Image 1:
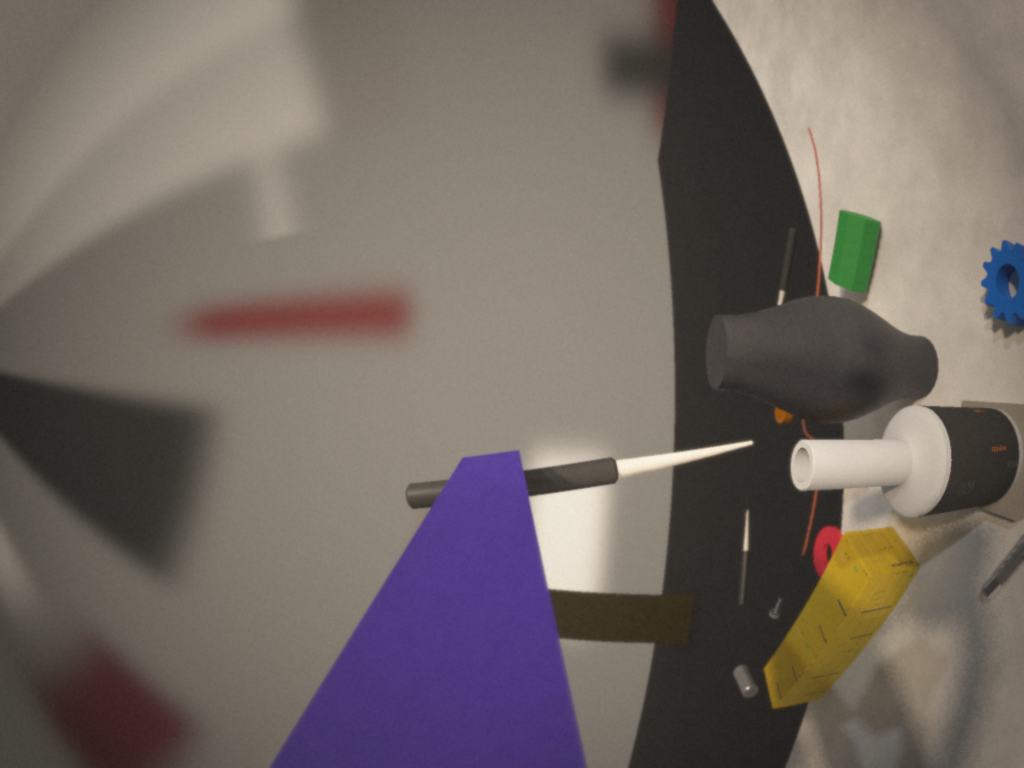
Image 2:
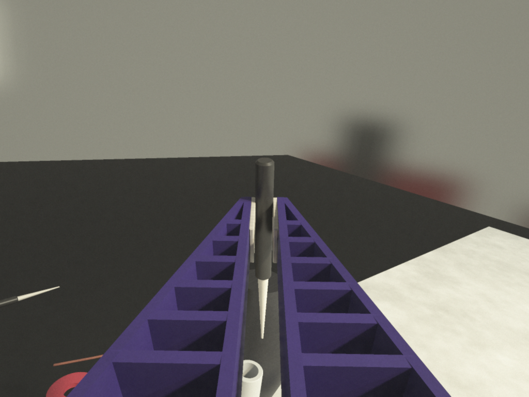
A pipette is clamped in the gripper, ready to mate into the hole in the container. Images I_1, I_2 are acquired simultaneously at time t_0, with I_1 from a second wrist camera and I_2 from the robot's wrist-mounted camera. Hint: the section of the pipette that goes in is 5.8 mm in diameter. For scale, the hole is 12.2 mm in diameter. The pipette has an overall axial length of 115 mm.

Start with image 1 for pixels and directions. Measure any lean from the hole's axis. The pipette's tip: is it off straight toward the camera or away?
Away, by 6.0°.
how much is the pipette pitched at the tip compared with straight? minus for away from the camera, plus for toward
-6.0°
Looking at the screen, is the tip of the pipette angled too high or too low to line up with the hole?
Too high
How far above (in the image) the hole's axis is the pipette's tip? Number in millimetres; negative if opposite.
7.6
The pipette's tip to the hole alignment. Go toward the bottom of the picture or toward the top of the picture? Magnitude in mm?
7.6 mm down
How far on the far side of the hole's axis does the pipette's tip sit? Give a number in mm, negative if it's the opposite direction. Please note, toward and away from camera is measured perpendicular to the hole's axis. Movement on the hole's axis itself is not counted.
0.6
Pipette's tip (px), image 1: (751,442)
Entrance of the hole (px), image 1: (801,465)
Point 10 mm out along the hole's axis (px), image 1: (777,465)
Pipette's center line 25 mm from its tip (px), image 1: (685,456)
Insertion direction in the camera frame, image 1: [0.98, 0.04, -0.19]
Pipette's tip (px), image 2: (262,337)
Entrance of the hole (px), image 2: (248,370)
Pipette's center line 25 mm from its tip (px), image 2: (262,307)
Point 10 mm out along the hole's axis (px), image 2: (250,356)
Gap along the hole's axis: 20.3 mm
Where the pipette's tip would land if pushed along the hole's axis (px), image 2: (258,365)
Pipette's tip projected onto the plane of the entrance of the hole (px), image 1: (801,443)
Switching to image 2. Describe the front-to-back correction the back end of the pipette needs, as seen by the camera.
Leaning away from the camera
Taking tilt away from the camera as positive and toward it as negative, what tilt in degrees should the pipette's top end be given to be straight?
+12.2°
